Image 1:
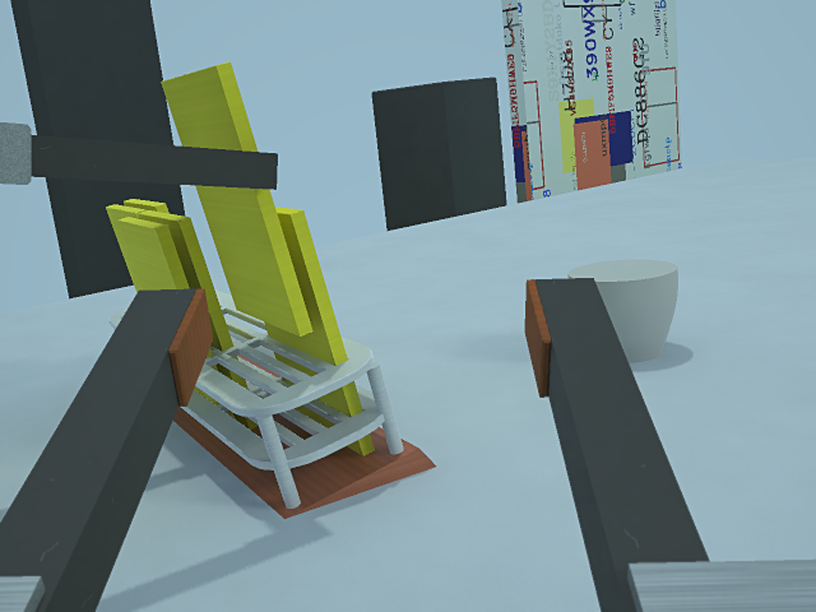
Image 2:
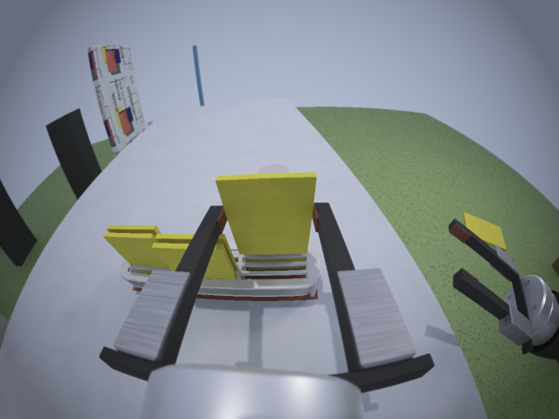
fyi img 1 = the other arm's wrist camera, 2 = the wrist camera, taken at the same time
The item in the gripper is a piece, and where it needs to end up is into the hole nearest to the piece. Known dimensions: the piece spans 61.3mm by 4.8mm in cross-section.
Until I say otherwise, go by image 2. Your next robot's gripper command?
It's lined up and straight, so guide it straight in.
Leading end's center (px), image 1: x=271, y=320
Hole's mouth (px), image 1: x=283, y=355
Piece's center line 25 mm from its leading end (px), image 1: x=251, y=255
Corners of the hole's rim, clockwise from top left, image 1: x=246, y=343, x=258, y=339, x=325, y=370, x=312, y=376
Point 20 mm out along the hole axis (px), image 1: x=266, y=305
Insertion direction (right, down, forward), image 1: [0.25, 0.92, 0.30]
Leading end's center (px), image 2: x=273, y=252
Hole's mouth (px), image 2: x=274, y=259
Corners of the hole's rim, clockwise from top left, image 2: x=242, y=257, x=305, y=256, x=306, y=261, x=242, y=262
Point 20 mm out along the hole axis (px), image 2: x=272, y=248
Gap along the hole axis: 14.1 mm
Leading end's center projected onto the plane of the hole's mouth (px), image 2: x=274, y=259
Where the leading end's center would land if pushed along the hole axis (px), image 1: x=283, y=355
